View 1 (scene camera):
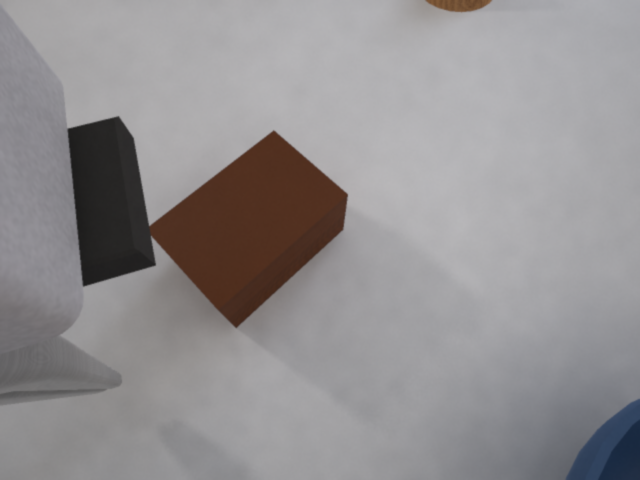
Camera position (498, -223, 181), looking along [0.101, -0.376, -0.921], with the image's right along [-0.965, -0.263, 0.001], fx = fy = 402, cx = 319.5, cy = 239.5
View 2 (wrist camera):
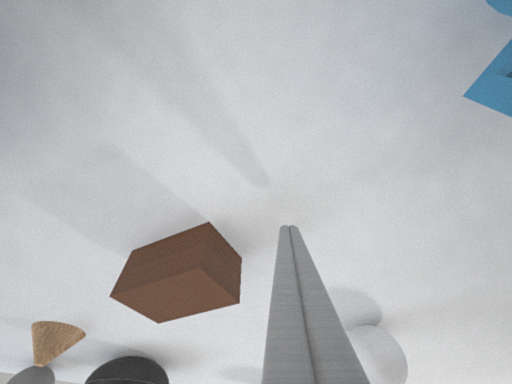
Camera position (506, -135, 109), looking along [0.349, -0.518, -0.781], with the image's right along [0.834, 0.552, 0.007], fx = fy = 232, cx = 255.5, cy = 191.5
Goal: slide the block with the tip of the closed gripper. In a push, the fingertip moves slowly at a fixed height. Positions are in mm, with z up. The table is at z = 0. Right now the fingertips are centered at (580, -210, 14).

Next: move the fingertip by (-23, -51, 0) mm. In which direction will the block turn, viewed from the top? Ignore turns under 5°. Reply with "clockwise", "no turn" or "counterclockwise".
no turn

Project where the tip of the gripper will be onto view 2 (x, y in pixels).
(214, 257)

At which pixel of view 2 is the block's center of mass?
(182, 275)

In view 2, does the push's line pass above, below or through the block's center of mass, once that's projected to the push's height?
Through it
